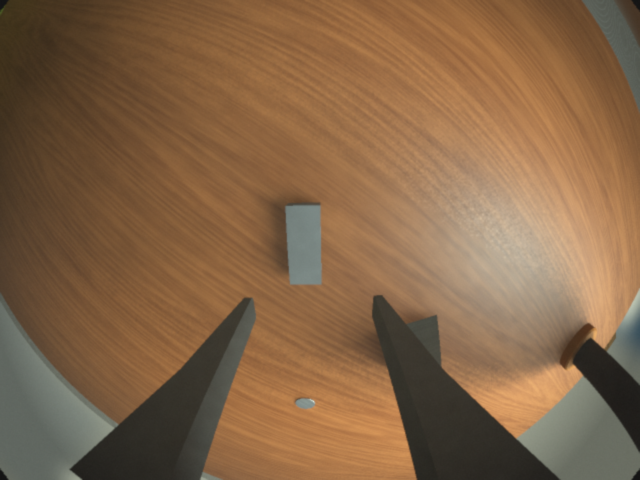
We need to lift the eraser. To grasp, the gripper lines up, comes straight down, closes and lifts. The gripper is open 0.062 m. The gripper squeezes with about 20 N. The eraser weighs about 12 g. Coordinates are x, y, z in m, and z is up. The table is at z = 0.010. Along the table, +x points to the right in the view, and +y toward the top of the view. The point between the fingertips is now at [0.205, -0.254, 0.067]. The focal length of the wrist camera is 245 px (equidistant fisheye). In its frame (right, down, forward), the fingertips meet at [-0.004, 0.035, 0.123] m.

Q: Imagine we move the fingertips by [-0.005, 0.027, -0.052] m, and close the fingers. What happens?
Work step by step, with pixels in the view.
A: Open fingertips: [262, 231] and [353, 228]
Their height above the table: 0.005 m
Way in: clear.
The fingers overlap it by 0.007 m from their tips.
Width at the pads: 0.022 m
Once gripped, the pads press on it head-on.
Weight: about 12 g
Center of mass: [304, 244], 0.010 m horizontally from the middle of where it's gripped
The pads can hold that.
Answer: It's held firmly, and lifts cleanly.

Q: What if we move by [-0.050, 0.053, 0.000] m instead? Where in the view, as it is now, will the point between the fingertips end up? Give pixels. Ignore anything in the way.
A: [207, 206]

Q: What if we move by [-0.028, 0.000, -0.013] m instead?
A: [265, 293]

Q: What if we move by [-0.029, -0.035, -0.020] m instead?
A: [271, 333]
